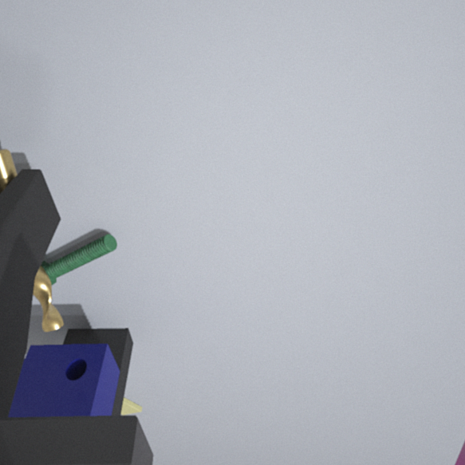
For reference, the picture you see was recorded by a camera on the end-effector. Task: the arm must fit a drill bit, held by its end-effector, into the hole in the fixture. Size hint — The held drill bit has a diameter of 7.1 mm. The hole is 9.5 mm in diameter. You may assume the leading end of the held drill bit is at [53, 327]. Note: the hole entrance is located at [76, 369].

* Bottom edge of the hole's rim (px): [72, 380]
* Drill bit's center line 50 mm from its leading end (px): [14, 207]
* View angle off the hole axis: 29 deg
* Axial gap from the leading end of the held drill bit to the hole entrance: 0.039 m
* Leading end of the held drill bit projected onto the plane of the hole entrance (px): [80, 369]

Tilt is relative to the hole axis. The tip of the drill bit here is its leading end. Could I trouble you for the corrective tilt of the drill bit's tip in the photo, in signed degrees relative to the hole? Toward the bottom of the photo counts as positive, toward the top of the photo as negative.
-20°
